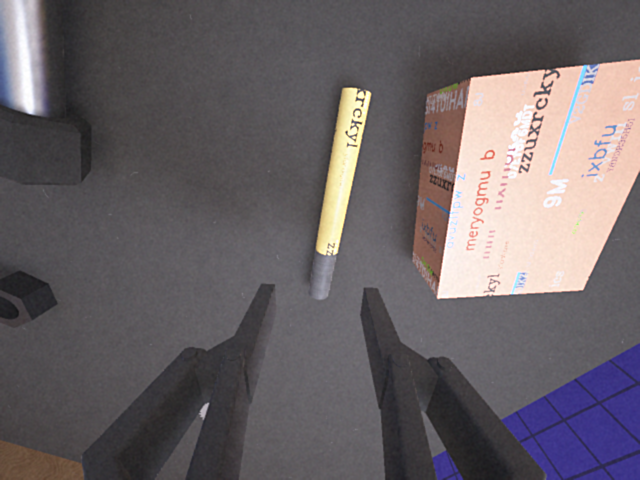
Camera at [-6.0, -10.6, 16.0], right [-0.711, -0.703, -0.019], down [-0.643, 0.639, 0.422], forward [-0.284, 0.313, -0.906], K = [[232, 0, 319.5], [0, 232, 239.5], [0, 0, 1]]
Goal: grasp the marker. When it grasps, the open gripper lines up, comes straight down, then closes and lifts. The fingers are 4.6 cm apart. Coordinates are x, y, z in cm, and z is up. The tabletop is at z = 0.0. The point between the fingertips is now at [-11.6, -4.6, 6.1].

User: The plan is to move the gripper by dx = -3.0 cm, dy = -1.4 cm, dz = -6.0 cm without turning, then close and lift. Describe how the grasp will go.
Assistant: A finger hits the marker on the way in.

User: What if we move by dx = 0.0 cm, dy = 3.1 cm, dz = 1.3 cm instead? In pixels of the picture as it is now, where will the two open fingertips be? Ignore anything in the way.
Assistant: [233, 348] and [321, 351]

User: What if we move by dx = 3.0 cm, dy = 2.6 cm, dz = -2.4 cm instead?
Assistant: [219, 269] and [292, 272]

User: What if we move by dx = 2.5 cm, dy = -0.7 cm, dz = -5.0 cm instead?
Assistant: [268, 224] and [335, 227]

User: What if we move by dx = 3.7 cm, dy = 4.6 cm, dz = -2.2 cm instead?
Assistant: [191, 283] and [263, 286]
